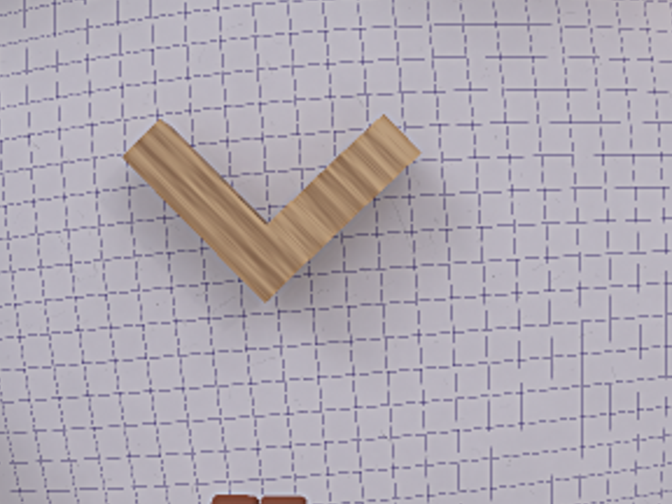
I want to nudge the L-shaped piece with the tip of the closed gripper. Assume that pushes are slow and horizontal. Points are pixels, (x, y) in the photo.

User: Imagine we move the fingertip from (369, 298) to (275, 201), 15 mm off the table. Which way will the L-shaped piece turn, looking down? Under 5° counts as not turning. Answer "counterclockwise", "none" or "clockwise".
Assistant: none
